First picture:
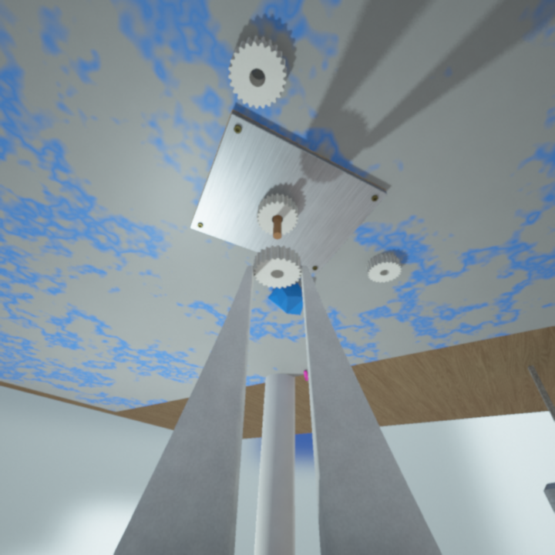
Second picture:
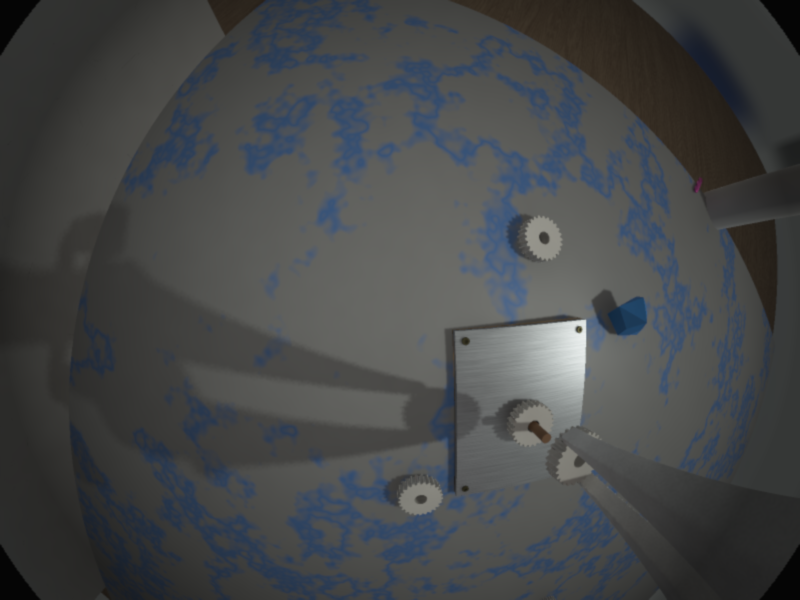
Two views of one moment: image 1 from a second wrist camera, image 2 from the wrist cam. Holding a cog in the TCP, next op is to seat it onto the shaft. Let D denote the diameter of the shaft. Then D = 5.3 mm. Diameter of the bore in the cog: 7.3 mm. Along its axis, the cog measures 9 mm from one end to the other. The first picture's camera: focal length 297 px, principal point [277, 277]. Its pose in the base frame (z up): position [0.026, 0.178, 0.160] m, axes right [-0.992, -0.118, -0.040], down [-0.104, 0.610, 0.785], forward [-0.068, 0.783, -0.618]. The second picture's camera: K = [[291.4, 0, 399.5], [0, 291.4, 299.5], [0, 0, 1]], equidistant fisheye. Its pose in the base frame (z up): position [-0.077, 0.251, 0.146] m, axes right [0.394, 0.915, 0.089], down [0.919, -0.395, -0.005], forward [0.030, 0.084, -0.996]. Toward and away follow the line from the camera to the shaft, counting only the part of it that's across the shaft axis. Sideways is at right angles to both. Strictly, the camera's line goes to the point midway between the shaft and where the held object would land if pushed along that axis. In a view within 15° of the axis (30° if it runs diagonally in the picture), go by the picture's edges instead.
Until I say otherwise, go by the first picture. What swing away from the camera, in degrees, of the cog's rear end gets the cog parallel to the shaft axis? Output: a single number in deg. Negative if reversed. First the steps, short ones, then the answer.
Leading end at [277, 261]
10 mm back along its center line: [277, 275]
If it were straight, that would be at [277, 274]
The difference has a component of 1.1 px farther from the camera
At about 1.3 px/mm, that's 1.1 / 1.3 = 0.8 mm
Its rear end leans asin(0.8 / 10) = 5° that way, so its leading end points closer to the camera
Final answer: -5
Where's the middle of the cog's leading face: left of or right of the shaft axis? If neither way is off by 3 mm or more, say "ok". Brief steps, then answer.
Leading end at [277, 261], shaft at [277, 236]
Gap along the axis ≈ 18.4 mm
Pushed straight on, it lands at [277, 239]
Its miss has a component of 0.1 px right
Scale that way ≈ 1.7 px/mm
Offset = 0.1 / 1.7 = 0.1 mm
Final answer: ok
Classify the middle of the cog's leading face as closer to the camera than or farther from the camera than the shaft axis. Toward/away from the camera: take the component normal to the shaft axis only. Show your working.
The first picture: leading end at [277, 261], shaft at [277, 236]
The second picture: leading end at [569, 451], shaft at [546, 438]
Let g be the gap along the axis, d the offset away from the first picture's camera, and s the offset to the right in the first picture
s ≈ 0.1 mm
In the first picture it looks 13.7 mm out along the axis: 0.63 g + 0.77 d = 13.7
In the second picture it looks -2.5 mm across the axis (down is positive): -0.96 d - 0.28 s = -2.5
Solving: g = 18.6 mm, d = 2.6 mm
Final answer: Farther
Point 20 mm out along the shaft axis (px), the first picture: [277, 259]
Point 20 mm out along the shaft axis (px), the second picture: [566, 457]
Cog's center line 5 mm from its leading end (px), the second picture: [575, 456]
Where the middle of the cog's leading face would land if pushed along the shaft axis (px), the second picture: [550, 435]
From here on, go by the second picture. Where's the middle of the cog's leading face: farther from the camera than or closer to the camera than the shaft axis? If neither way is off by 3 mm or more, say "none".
none
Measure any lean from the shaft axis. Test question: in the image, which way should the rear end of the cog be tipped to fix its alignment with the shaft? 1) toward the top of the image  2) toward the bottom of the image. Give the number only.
2
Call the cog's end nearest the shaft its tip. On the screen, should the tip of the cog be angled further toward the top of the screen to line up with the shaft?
Yes
